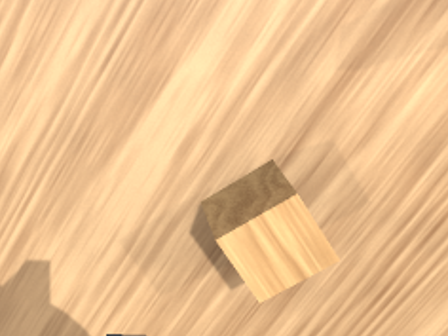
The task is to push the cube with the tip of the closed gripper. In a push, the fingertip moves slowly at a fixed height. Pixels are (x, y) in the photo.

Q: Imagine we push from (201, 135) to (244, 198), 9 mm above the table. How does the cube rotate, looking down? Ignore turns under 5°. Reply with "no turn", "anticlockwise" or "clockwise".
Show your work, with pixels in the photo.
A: In the photo, it goes mostly down.
The center of mass is at (266, 229). Projected to the push's height, it's at (261, 220).
The push's line passes through the center of mass.
Pushing down, through the center of mass, slides it with almost no turn.
Answer: no turn
